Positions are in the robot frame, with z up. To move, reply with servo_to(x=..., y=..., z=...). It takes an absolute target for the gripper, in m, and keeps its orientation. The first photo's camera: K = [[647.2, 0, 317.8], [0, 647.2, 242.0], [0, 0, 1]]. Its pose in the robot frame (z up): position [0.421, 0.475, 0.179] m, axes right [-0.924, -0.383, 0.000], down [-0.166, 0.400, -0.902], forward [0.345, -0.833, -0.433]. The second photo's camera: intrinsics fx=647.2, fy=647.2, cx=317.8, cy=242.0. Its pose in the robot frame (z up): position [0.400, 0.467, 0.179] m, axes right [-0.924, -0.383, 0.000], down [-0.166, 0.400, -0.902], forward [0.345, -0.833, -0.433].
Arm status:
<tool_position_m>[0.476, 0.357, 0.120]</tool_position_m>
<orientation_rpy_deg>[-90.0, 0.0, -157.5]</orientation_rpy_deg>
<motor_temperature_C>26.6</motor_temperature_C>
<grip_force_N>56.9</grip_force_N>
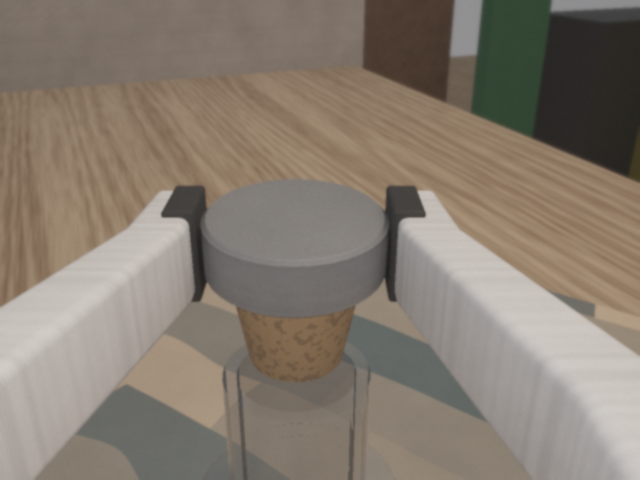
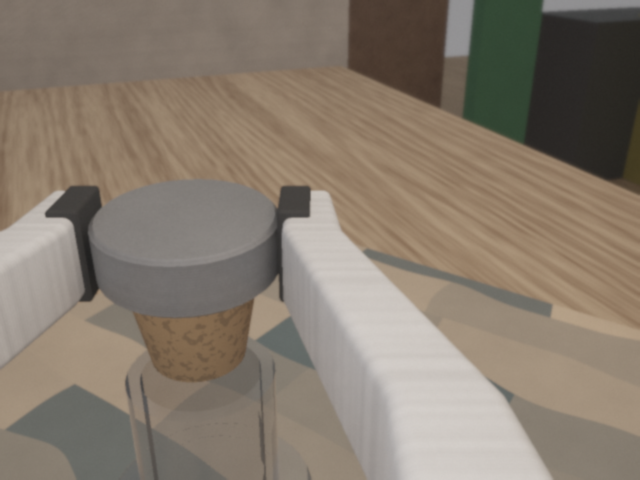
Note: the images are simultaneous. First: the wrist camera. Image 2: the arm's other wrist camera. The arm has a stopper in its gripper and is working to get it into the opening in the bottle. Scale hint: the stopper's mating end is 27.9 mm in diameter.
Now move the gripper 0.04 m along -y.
servo_to(x=0.476, y=0.317, z=0.120)
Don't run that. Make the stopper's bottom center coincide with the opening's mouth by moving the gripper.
servo_to(x=0.476, y=0.357, z=0.114)
